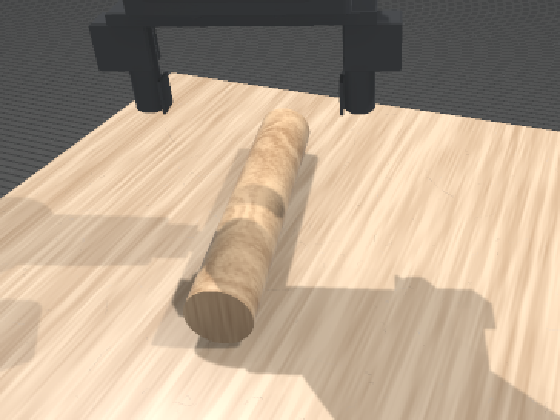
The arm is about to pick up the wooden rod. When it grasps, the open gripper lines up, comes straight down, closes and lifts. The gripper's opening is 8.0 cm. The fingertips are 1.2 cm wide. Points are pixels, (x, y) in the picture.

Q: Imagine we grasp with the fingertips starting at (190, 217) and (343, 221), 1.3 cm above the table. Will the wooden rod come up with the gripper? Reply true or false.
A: true
